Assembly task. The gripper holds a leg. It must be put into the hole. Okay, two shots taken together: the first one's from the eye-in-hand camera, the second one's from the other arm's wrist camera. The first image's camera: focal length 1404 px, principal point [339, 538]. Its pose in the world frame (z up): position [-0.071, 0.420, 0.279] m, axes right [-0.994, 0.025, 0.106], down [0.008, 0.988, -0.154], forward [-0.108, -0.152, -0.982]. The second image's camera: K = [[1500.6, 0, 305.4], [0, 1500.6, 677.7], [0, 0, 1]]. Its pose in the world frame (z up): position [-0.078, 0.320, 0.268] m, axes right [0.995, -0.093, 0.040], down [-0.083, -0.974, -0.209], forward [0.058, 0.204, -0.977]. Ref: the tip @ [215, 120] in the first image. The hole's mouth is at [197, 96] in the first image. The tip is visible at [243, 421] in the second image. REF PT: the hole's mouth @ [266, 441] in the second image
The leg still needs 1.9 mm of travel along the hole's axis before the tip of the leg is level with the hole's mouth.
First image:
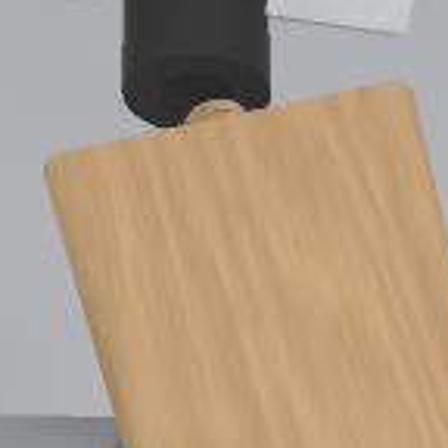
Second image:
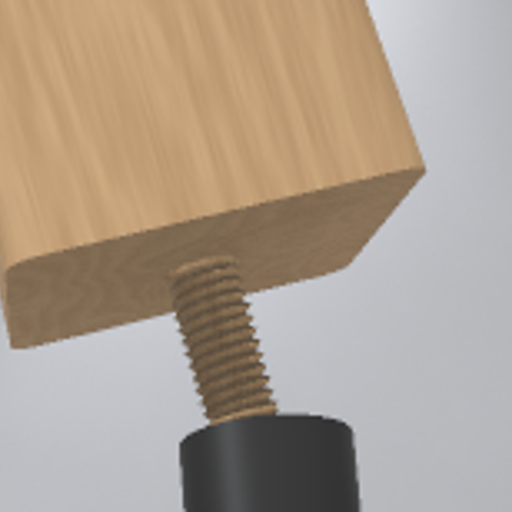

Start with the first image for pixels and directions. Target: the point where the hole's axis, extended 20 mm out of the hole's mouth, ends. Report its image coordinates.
[199, 303]
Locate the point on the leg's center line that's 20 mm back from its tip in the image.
[264, 305]
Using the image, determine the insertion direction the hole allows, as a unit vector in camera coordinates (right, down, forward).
[-0.03, -0.97, 0.23]
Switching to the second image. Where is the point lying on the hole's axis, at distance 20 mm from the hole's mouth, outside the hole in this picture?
[244, 192]
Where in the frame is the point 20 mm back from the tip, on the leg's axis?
[171, 165]
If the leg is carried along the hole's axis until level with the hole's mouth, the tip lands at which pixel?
[245, 445]
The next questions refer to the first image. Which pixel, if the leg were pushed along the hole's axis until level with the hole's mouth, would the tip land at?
[214, 101]
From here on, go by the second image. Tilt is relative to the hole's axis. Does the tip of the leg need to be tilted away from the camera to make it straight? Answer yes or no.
no
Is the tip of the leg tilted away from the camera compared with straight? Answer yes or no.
yes
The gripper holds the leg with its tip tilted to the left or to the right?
The tip is tilted to the right.
